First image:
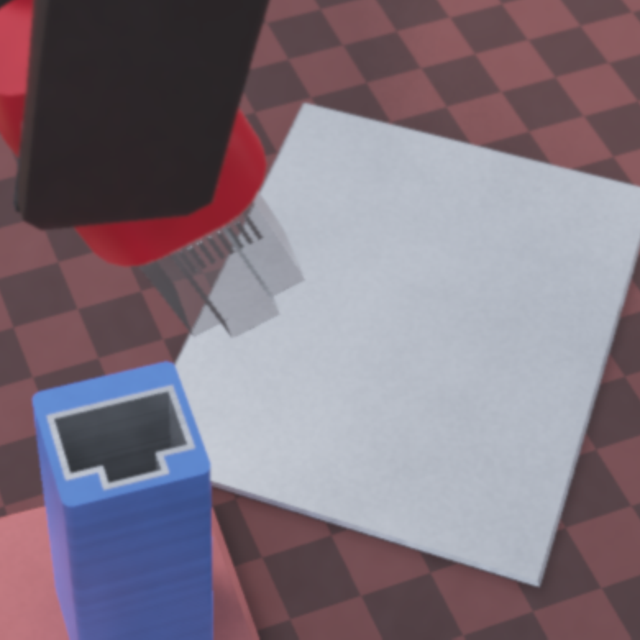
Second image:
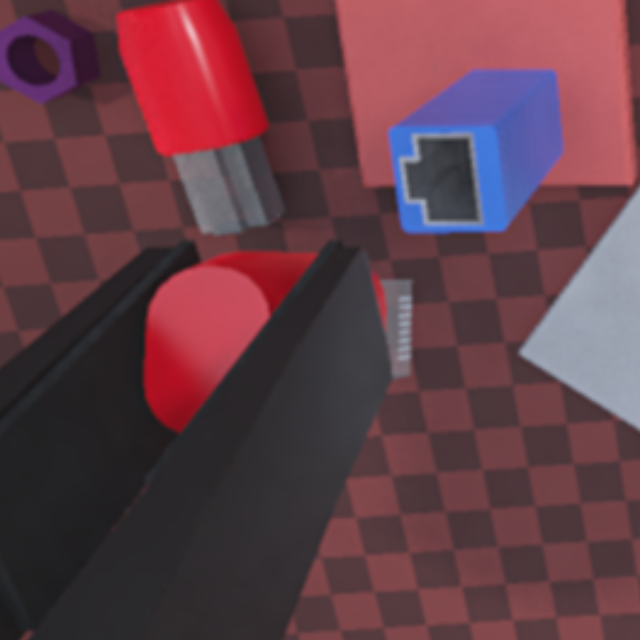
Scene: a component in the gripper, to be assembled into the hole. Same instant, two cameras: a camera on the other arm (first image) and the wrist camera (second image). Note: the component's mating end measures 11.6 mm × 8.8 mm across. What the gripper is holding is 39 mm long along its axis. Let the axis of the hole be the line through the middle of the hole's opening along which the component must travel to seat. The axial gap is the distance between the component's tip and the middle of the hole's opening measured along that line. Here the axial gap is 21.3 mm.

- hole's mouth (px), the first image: (120, 431)
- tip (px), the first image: (240, 283)
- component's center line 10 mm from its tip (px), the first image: (198, 225)
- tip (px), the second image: (384, 326)
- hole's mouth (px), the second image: (448, 179)
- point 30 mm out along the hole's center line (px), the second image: (360, 265)
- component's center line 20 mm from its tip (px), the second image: (307, 337)
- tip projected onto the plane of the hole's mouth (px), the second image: (442, 259)
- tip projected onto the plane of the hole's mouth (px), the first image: (239, 422)
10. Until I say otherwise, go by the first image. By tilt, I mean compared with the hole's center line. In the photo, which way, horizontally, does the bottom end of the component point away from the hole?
Right
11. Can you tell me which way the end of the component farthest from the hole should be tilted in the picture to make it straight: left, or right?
Right
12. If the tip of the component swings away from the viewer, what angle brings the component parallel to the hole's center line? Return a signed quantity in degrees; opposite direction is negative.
-5.6
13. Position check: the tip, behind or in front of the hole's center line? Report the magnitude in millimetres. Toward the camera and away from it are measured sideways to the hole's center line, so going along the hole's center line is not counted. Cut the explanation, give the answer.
0.7 mm behind
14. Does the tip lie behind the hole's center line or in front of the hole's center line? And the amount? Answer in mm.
0.7 mm behind
